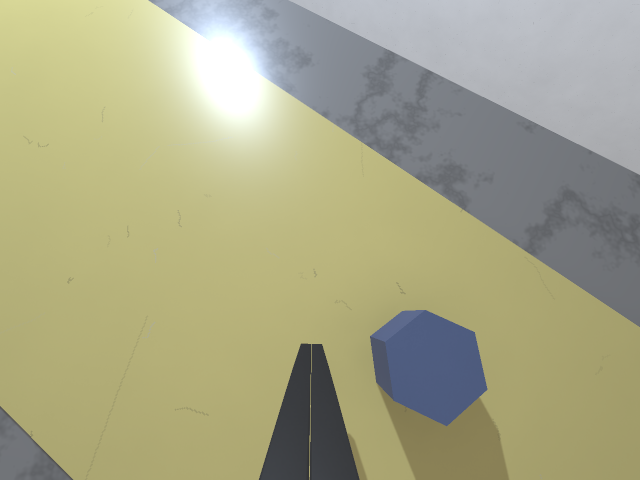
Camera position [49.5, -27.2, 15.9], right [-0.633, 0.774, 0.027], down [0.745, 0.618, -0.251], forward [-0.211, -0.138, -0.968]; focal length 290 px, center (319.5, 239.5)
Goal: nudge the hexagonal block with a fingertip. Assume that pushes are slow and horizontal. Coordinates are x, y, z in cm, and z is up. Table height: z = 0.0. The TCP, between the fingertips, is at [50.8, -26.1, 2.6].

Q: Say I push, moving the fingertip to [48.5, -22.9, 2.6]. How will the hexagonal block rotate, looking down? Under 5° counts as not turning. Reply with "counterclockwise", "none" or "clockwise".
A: none

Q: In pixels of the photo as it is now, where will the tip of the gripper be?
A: [402, 360]

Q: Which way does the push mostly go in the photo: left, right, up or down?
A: right

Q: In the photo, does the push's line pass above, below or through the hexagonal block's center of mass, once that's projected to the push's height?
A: Through it

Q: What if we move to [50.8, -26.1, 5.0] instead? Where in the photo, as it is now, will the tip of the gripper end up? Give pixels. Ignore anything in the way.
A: [311, 366]

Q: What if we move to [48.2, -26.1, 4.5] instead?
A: [354, 307]
